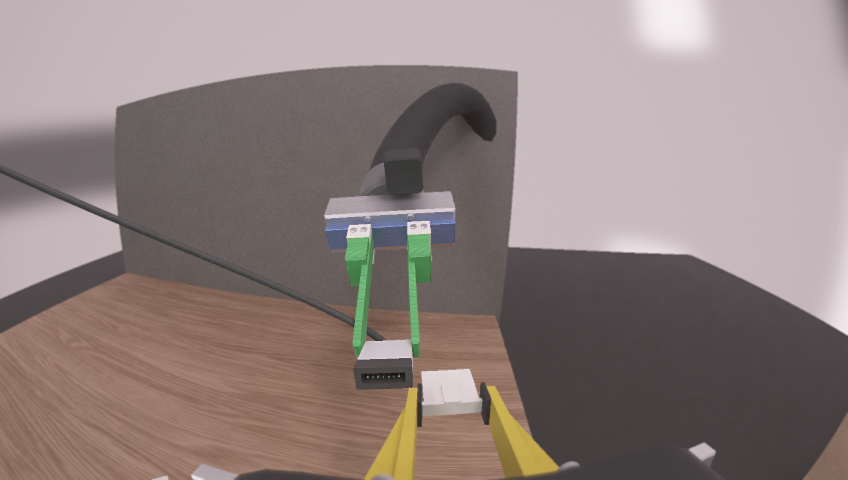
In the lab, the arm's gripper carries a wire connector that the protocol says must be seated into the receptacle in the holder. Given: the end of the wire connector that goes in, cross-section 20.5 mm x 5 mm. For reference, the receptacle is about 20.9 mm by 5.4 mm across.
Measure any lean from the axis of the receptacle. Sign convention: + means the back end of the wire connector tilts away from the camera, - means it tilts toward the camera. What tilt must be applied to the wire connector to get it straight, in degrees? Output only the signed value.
-10
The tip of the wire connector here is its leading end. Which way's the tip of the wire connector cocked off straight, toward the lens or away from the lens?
Toward
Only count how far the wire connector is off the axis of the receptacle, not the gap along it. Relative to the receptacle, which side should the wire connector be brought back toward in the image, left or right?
Left
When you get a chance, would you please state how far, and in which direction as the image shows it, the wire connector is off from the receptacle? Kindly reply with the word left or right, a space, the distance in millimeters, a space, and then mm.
right 28 mm
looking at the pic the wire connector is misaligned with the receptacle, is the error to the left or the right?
to the right
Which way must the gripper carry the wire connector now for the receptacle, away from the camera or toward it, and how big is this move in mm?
Away from the camera, 7 mm.
